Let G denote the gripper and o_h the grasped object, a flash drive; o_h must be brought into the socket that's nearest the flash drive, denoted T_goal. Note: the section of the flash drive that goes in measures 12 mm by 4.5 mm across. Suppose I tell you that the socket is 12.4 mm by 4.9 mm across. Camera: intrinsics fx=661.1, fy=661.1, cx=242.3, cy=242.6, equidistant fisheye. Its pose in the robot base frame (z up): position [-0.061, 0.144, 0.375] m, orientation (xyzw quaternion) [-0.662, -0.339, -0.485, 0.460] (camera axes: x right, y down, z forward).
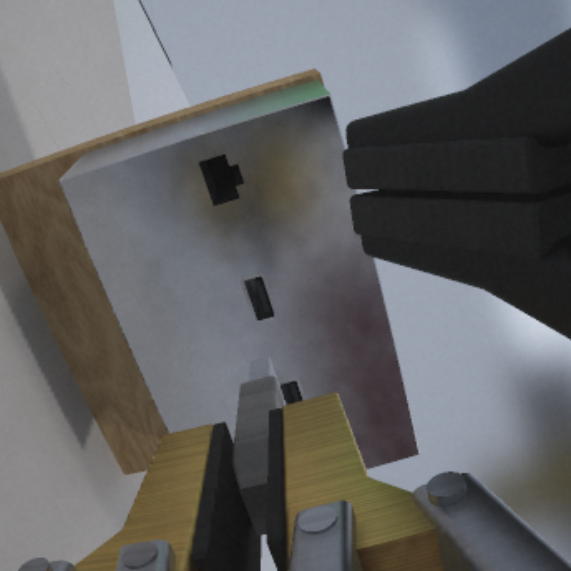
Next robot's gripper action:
Tilt the flash drive's tail end 2.3° to the right and 7.2° further from the camera, pivoting on its tip. Move the flash drive 0.0007 m to the left and 0.0035 m nearer to the camera. Then guide it straight in.

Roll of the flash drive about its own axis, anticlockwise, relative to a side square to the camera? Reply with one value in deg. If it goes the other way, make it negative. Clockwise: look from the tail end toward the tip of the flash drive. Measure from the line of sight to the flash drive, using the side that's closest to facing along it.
17.8

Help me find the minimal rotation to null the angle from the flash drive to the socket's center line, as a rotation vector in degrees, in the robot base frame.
[-1, 0, 8]

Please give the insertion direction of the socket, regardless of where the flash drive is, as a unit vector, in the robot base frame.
[-0.02, 1.00, 0.00]
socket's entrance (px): (259, 298)
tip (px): (267, 381)
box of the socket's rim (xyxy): [243, 275, 275, 321]
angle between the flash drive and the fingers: 0.0°
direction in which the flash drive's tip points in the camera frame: [0.05, -0.24, 0.97]
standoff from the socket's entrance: 0.0345 m
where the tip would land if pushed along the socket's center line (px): (262, 310)
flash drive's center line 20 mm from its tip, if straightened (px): (271, 437)
